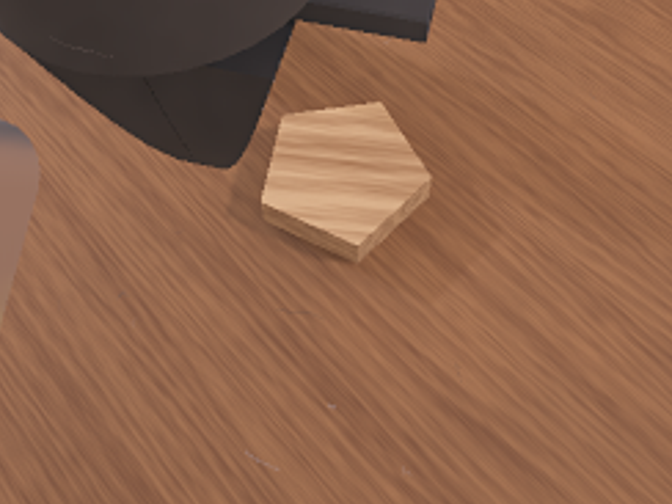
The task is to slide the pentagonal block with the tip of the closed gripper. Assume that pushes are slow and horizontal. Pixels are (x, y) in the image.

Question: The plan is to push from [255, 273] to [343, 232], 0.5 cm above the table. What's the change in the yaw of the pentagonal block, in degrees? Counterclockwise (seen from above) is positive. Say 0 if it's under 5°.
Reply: 19

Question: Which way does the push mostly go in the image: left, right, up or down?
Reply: right
